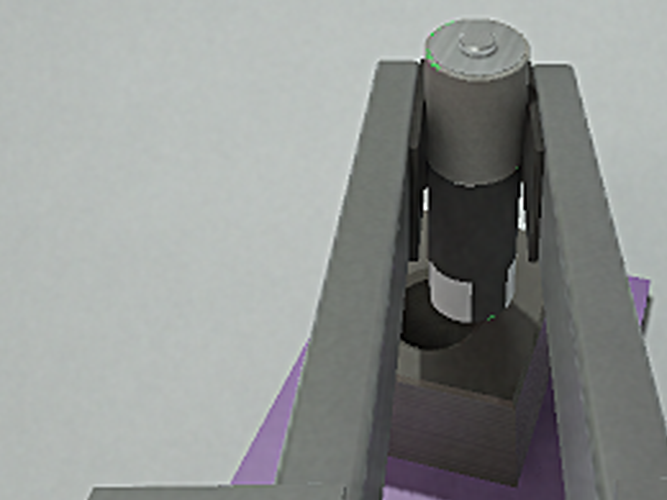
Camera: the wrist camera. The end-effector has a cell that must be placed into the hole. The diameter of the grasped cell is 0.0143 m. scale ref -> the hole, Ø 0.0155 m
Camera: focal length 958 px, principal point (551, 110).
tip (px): (471, 289)
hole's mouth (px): (434, 307)
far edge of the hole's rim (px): (432, 273)
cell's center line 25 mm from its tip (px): (474, 181)
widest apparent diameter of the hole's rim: 90 px
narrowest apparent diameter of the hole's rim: 71 px
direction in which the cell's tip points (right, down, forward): [-0.07, 0.77, 0.63]
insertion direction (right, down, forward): [-0.02, 0.76, 0.65]
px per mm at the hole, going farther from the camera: 4.6
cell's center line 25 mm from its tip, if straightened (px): (464, 183)
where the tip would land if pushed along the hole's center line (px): (472, 314)
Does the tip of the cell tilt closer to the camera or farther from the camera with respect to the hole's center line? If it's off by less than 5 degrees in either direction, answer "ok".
ok
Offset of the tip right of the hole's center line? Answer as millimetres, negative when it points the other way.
6.5
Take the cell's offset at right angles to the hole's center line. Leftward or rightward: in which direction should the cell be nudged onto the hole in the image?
Leftward
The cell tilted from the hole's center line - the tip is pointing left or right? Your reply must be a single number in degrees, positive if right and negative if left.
-3
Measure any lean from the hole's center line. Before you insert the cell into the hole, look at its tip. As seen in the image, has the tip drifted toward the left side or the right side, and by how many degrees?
The left side, 3 degrees
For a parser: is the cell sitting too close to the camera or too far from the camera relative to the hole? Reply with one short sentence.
It is too close to the camera.
